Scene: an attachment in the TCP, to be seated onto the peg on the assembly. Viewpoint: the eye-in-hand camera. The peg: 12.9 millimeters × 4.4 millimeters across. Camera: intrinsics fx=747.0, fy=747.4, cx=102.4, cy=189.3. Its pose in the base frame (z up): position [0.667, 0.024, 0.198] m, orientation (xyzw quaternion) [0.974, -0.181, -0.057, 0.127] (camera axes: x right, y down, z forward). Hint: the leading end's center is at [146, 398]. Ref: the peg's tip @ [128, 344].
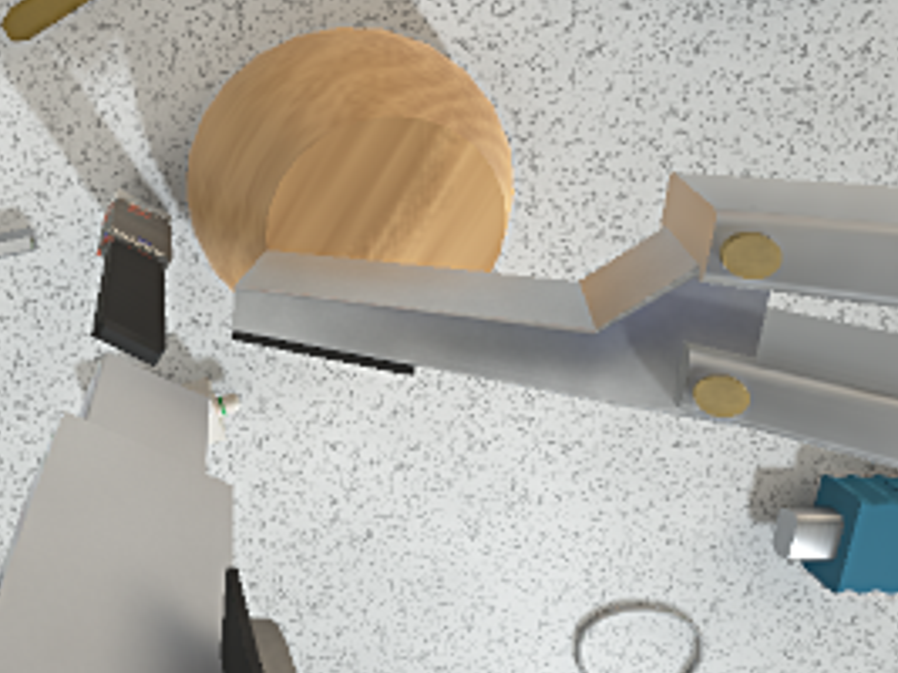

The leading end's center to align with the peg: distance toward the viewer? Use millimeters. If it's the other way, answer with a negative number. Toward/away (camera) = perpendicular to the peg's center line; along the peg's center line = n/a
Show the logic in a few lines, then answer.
Leading end at [146, 398], peg at [128, 344]
Gap along the axis ≈ 14.5 mm
Pushed straight on, it lands at [147, 354]
Its miss has a component of 8.4 px away from the viewer
Scale that way ≈ 5.13 px/mm
Offset = 8.4 / 5.13 = 1.6 mm
So: 1.6
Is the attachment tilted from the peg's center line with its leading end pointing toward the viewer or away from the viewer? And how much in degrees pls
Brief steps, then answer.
Leading end at [146, 398]
30 mm back along its center line: [120, 539]
If it were straight, that would be at [143, 532]
The difference has a component of 9.3 px away from the viewer
At about 6.98 px/mm, that's 9.3 / 6.98 = 1.3 mm
Its tail end leans asin(1.3 / 30) = 2° that way, so its leading end points toward the viewer
So: 2° toward
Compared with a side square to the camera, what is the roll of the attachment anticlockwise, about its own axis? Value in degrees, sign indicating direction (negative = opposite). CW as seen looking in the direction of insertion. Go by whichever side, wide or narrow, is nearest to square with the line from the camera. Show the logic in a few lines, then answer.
Across its leading end, its midline runs from [93, 375] to [198, 421]
Square to the camera, that would run from [90, 386] to [203, 410]
So it's rolled about 14° clockwise
So: -14
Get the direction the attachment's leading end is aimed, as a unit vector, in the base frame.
[0.10, 0.01, -0.99]
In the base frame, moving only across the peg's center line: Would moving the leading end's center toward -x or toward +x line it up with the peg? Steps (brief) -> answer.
Move to the right ≈ -3.3 mm, along [0.92, -0.39, 0.00]
Move away from the viewer ≈ -1.6 mm, along [-0.39, -0.92, 0.00]
x: -3.3 × 0.92 + -1.6 × -0.39 = -2.4 mm
So: -x
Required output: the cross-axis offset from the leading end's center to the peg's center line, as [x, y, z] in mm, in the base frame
[-2.4, 2.8, 0.0]
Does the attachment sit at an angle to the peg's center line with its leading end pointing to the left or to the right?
right
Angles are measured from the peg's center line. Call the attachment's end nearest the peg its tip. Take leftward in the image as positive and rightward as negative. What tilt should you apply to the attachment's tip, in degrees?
5°
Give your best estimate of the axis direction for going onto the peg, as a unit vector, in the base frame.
[0.00, 0.00, -1.00]
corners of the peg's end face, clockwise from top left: [104, 326], [158, 353], [152, 362], [98, 336]
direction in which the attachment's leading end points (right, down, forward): [0.16, -0.31, 0.94]
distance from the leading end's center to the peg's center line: 3.7 mm
